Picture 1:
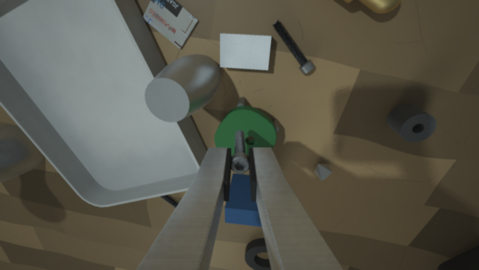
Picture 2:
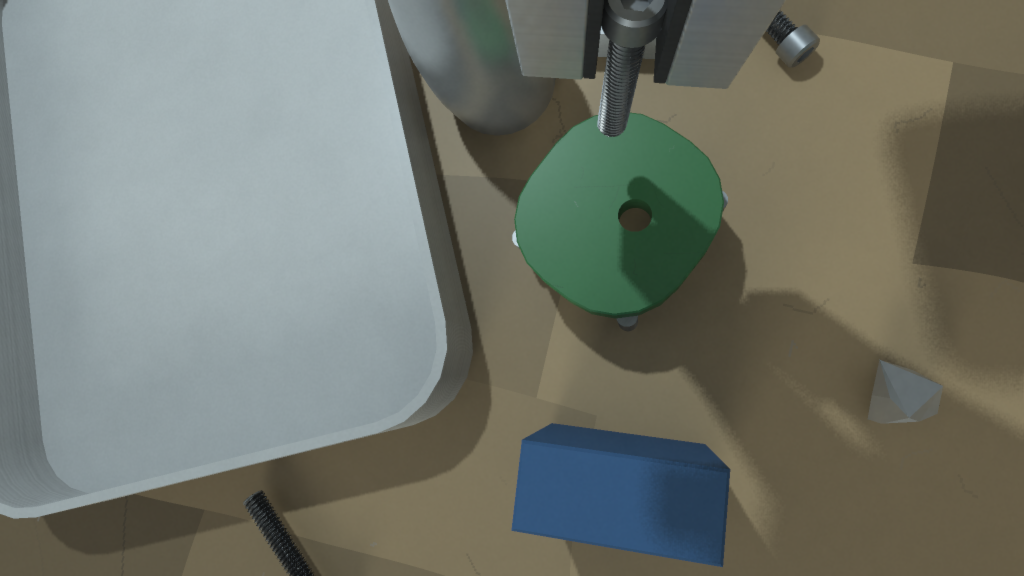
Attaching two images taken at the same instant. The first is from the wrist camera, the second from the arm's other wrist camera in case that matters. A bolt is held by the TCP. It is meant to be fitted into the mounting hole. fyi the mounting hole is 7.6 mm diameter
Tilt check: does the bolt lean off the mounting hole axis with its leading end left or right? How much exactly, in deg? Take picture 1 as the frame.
6° left

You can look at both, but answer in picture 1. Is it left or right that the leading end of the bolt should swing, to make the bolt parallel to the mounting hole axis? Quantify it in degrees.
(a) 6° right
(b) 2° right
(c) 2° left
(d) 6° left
a

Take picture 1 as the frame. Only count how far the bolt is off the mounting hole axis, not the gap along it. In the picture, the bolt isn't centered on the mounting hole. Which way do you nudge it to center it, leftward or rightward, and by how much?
Rightward, 7.8 mm

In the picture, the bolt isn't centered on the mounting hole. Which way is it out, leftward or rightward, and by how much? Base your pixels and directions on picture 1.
Leftward, 7.8 mm

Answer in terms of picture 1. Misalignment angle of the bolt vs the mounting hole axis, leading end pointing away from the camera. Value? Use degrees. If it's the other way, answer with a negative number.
6

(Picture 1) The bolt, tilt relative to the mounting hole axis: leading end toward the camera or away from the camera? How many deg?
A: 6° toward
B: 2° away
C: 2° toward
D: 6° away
D

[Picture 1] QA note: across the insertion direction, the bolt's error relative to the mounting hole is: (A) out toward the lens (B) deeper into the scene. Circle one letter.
A

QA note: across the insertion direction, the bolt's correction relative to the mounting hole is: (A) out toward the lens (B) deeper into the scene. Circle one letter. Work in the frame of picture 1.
B
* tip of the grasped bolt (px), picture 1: [240, 134]
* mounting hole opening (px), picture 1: [250, 140]
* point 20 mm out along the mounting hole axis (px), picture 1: [247, 155]
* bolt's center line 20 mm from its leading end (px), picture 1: [240, 147]
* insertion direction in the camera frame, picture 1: [0.12, -0.46, 0.88]
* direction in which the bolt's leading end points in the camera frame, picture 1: [0.00, -0.38, 0.92]
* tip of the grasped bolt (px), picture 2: [611, 124]
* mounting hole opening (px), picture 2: [634, 215]
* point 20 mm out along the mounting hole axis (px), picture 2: [634, 189]
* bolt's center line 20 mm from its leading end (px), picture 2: [622, 70]
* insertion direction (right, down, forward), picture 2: [0.18, 0.14, 0.97]
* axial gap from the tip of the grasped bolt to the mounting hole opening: 17.3 mm
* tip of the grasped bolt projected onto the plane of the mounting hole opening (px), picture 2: [614, 153]
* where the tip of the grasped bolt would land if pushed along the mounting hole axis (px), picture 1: [243, 123]

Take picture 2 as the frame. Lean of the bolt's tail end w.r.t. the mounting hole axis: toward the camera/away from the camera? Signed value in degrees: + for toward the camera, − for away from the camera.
-4

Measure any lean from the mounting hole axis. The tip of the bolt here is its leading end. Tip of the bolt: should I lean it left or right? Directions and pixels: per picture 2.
Right.

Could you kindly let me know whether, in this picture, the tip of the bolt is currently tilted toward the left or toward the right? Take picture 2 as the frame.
The tip is tilted toward the left.
